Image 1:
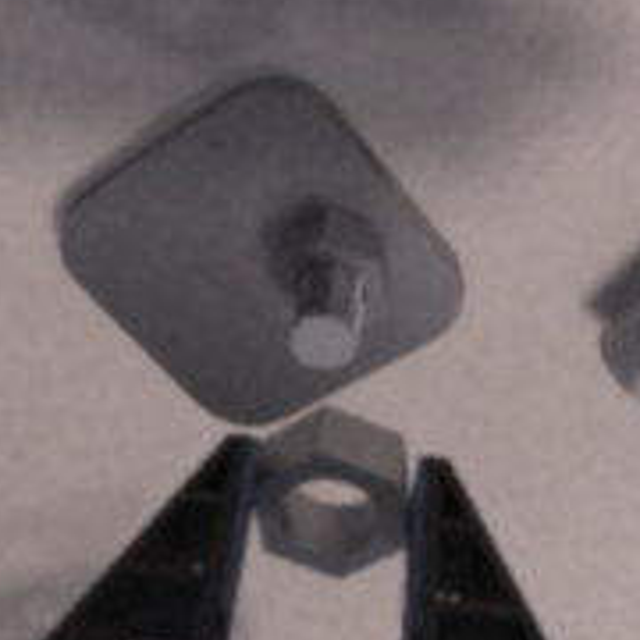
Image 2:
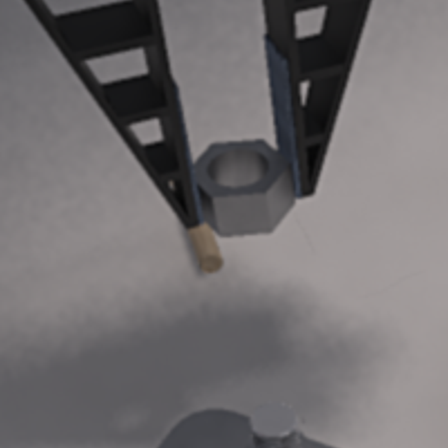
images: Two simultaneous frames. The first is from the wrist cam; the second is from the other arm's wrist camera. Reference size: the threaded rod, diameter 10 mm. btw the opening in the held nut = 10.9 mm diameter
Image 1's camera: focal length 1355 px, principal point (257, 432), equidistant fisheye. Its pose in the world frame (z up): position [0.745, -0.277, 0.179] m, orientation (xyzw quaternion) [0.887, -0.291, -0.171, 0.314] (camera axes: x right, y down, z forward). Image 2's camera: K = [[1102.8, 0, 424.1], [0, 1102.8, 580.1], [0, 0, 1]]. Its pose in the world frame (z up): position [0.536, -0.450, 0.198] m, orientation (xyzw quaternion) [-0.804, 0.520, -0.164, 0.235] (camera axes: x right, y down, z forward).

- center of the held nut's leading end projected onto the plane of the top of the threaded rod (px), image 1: (359, 264)
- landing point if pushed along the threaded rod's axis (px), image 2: (267, 367)
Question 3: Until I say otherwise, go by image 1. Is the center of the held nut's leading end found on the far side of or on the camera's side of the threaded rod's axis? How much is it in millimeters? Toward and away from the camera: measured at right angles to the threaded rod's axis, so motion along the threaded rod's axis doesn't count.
14.2 mm to the camera's side
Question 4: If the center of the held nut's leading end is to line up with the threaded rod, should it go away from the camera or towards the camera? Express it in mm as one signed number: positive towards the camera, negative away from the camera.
-14.2
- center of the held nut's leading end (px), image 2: (245, 208)
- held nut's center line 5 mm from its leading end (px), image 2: (241, 184)
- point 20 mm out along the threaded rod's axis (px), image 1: (310, 436)
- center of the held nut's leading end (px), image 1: (336, 468)
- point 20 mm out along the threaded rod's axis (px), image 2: (263, 348)
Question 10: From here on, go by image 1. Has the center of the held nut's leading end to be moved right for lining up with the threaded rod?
no
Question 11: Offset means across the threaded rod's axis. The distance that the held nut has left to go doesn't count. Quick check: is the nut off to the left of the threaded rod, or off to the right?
It's off to the right.
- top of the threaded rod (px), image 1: (323, 343)
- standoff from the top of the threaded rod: 40.6 mm
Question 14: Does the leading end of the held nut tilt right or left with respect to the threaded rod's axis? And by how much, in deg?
1.1 degrees right
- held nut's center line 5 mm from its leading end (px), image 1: (332, 497)
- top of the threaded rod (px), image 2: (273, 418)
